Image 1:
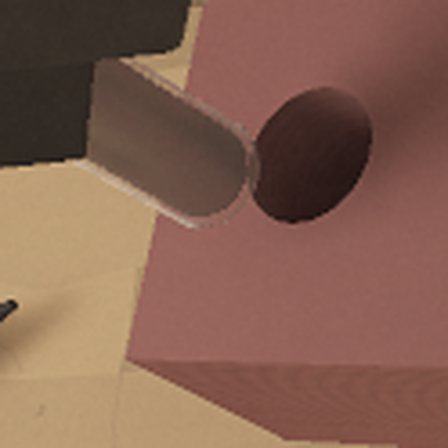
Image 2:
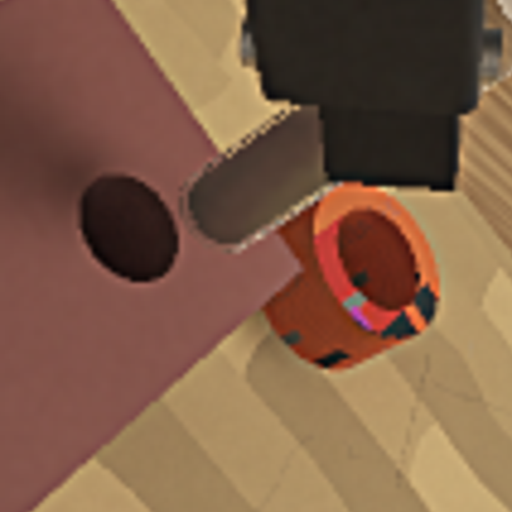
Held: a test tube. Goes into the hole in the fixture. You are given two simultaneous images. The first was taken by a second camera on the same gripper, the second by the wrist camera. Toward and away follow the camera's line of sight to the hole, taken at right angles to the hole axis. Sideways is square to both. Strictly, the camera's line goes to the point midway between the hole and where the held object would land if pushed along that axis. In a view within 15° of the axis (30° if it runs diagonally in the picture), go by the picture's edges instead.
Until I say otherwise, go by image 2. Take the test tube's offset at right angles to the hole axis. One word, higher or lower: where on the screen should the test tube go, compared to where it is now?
higher

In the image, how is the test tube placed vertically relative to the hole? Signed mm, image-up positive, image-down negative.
-4.4 mm

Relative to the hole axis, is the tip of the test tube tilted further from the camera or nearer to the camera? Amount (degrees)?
nearer, 1°

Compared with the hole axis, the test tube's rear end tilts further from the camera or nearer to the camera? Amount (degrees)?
further, 1°

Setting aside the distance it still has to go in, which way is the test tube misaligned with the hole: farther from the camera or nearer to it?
Farther

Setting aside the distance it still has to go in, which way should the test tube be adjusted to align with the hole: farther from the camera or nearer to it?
Nearer

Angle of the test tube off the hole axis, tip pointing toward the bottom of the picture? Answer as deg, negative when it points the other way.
1
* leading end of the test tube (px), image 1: (217, 178)
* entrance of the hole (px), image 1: (308, 154)
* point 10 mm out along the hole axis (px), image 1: (248, 113)
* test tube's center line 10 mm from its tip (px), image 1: (153, 140)
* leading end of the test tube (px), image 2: (211, 215)
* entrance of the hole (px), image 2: (129, 227)
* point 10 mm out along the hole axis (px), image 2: (178, 194)
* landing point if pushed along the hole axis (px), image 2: (176, 238)
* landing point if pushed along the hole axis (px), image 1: (261, 206)
